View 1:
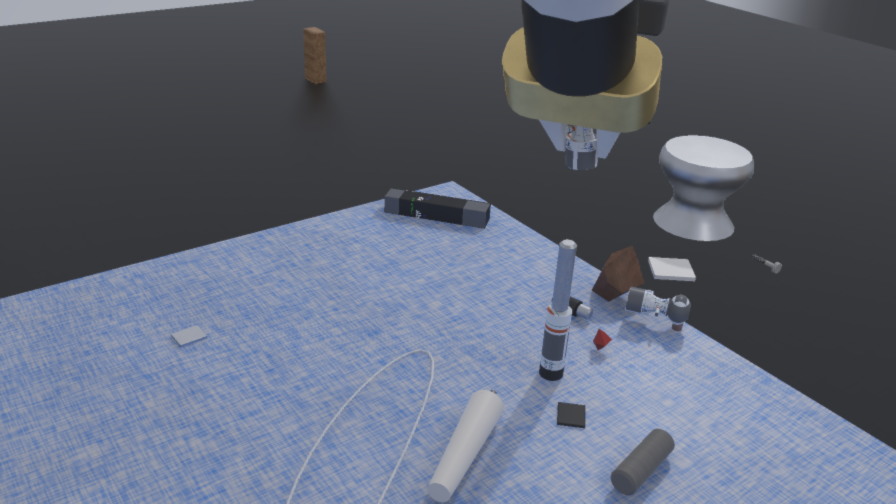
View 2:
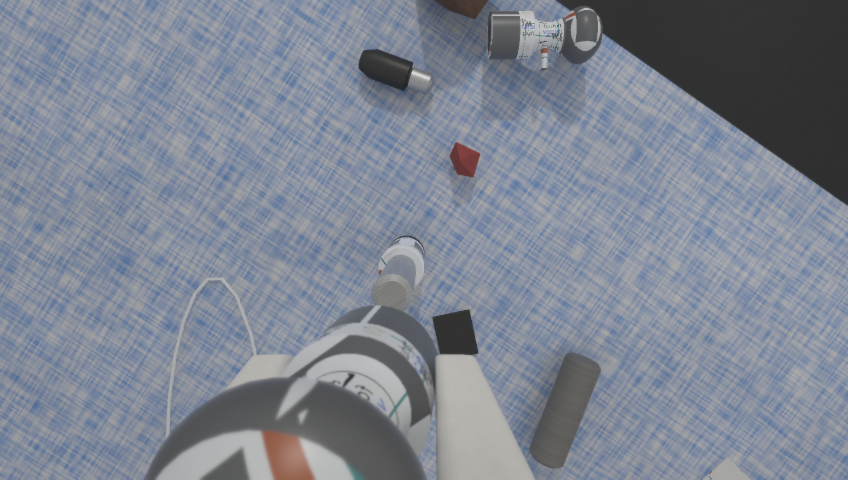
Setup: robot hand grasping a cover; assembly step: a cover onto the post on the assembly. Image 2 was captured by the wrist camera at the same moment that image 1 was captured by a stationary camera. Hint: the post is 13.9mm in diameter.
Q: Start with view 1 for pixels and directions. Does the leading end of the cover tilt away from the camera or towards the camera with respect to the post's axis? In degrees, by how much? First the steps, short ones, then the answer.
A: Leading end at (581, 164)
20 mm back along its center line: (582, 139)
If it were straight, that would be at (584, 139)
The difference has a component of 0.2 px away from the camera
At about 0.48 px/mm, that's 0.2 / 0.48 = 0.4 mm
Its tail end leans asin(0.4 / 20) = 1° that way, so its leading end points towards the camera
Answer: towards, 1°
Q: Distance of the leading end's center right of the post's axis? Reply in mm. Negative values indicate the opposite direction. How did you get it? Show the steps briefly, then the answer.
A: Leading end at (581, 164), post at (568, 242)
Gap along the axis ≈ 67.7 mm
Pushed straight on, it lands at (570, 243)
Its miss has a component of 2.3 px right
Scale that way ≈ 1.28 px/mm
Offset = 2.3 / 1.28 = 1.8 mm
Answer: 1.8
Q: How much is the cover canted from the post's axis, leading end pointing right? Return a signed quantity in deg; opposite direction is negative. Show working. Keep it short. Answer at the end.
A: Leading end at (581, 164)
20 mm back along its center line: (582, 139)
If it were straight, that would be at (584, 139)
The difference has a component of 2.3 px left
At about 1.36 px/mm, that's 2.3 / 1.36 = 1.7 mm
Its tail end leans asin(1.7 / 20) = 5° that way, so its leading end points right
Answer: 5
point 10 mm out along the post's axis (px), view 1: (569, 231)
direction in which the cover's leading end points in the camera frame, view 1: [0.03, 0.89, 0.45]
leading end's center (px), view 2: (377, 366)
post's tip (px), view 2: (391, 295)
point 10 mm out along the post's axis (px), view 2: (389, 302)
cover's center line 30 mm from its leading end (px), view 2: (336, 439)
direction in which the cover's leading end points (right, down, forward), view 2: [0.09, -0.07, 0.99]
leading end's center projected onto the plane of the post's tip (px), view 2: (397, 297)
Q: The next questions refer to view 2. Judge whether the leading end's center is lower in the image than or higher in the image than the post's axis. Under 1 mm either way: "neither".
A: neither
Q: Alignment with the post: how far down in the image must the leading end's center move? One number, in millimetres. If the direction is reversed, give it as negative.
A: -0.5
